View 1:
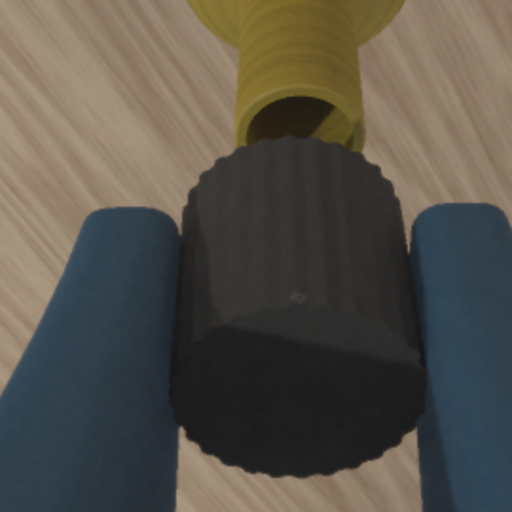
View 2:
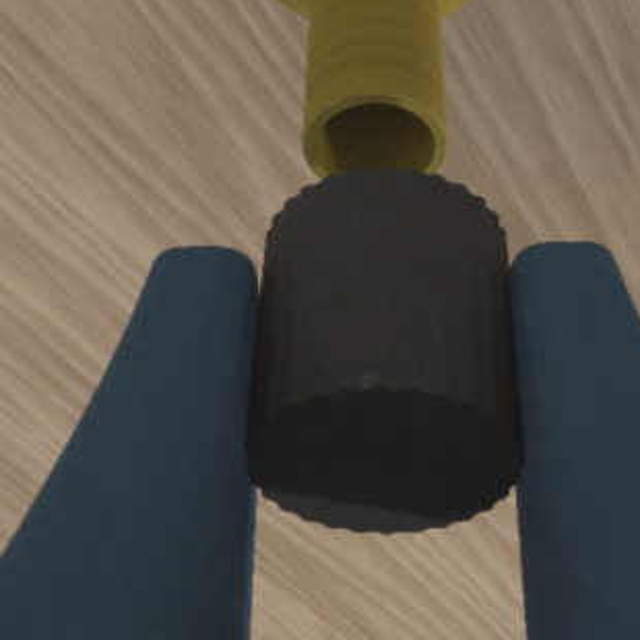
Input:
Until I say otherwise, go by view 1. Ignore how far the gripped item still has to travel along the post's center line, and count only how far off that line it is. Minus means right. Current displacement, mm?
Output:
0.7 mm

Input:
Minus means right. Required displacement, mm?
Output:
-0.7 mm

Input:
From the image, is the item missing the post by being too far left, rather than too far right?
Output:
Yes
